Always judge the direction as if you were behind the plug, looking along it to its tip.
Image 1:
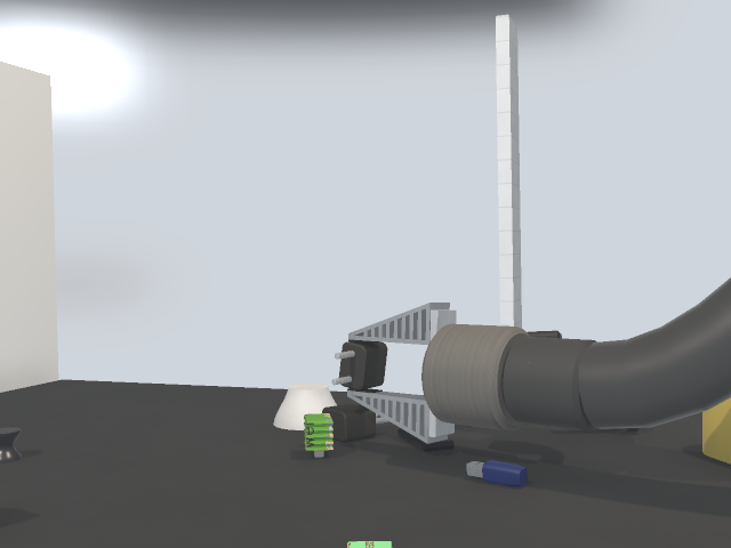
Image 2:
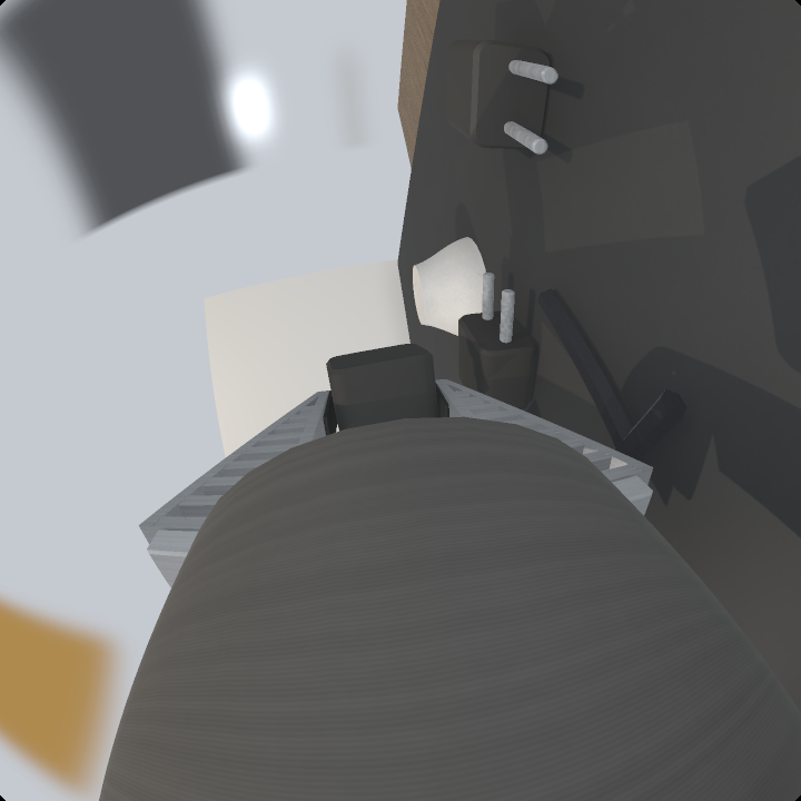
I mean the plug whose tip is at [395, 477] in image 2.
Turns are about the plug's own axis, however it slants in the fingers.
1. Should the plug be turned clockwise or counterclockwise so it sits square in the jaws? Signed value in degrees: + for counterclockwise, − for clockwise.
-9
